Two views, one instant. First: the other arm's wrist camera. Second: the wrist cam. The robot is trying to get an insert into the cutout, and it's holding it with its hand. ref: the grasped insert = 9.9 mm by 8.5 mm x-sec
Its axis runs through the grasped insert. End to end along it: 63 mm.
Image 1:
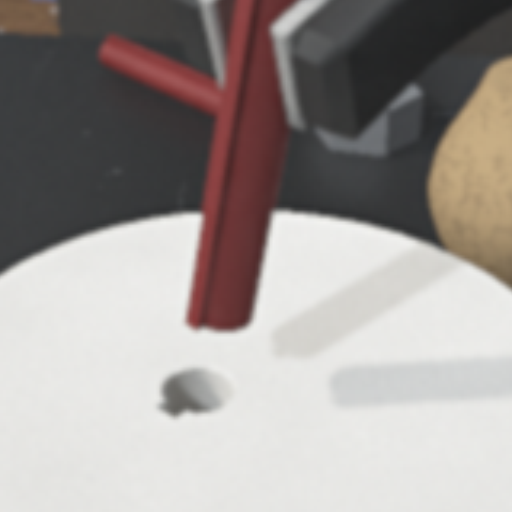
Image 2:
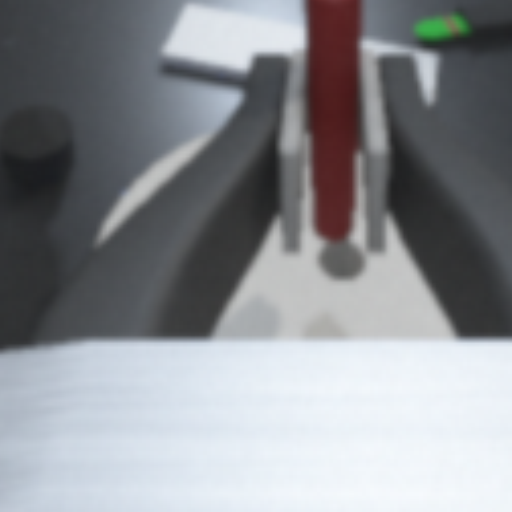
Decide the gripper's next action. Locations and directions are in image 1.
Tilt the insert's rear end 9° left, pivoting on its tip. Move the insert 0.3 cm left and 0.1 cm farther from the camera. Then guide it straight in.
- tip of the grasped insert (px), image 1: (220, 316)
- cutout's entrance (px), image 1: (198, 388)
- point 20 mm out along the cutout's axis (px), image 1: (195, 260)
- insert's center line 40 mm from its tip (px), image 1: (272, 24)
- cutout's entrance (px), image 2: (341, 259)
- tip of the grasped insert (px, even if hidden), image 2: (333, 224)
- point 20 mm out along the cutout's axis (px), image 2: (354, 194)
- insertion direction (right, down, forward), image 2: [-0.11, 0.76, 0.64]
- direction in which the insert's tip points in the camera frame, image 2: [0.00, 0.69, 0.72]
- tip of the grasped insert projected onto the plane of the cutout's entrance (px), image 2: (326, 263)
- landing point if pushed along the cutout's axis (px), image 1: (221, 394)
